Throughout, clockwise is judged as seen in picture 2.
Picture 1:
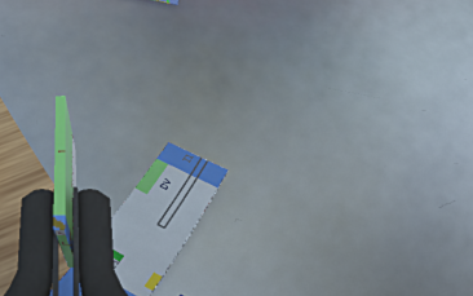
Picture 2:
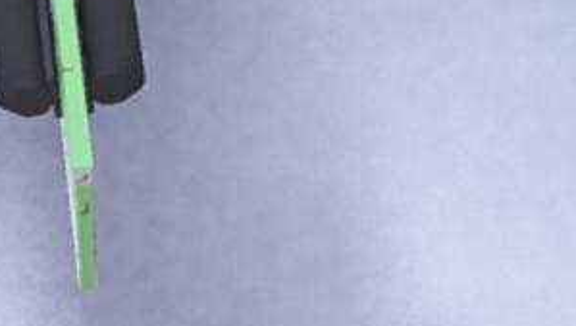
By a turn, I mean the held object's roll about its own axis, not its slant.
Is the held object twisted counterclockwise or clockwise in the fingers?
Clockwise
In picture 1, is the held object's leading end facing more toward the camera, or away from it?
Away
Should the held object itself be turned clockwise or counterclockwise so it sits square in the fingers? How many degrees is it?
Counterclockwise, 6 degrees
